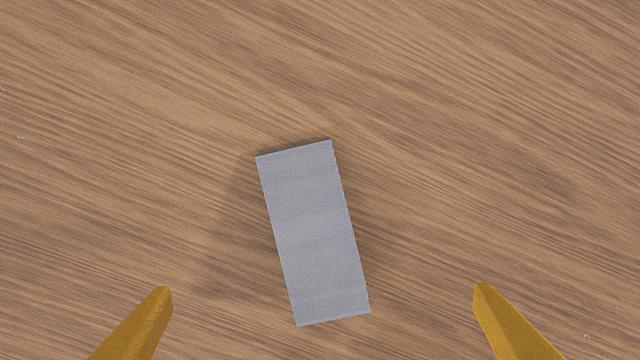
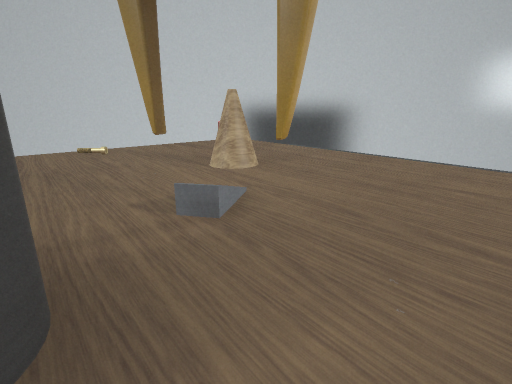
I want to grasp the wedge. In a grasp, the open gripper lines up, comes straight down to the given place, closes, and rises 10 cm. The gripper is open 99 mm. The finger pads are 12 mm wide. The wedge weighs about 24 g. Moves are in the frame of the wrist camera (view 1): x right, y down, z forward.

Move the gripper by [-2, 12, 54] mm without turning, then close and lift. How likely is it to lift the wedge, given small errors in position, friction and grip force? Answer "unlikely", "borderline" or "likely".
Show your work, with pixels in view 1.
Open fingertips: [206, 294] and [429, 291]
Their height above the table: 4 mm
Way in: clear.
The fingers overlap it by 18 mm from their tips.
Width at the pads: 31 mm
Once gripped, the pads press on it about 5° from head-on.
Weight: about 24 g
Center of mass: [318, 248], 24 mm horizontally from the middle of where it's gripped
The pads can hold that.
Answer: likely

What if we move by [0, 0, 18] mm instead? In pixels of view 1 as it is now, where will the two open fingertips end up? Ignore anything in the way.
[186, 286] and [457, 283]

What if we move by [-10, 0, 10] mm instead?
[152, 291] and [436, 288]

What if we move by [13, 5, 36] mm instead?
[232, 289] and [477, 286]

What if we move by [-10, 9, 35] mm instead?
[175, 298] and [421, 296]

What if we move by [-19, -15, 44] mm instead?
[158, 237] and [393, 234]

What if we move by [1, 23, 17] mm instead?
[187, 349] and [459, 346]
